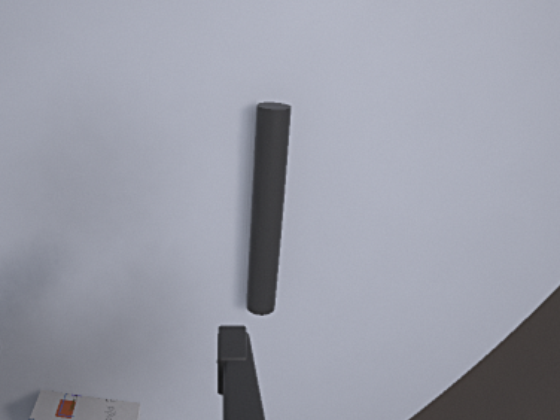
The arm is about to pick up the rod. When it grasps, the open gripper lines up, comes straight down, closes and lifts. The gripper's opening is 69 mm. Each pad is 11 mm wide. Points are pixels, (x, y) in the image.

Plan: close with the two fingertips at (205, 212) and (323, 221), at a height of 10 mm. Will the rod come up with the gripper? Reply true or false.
true
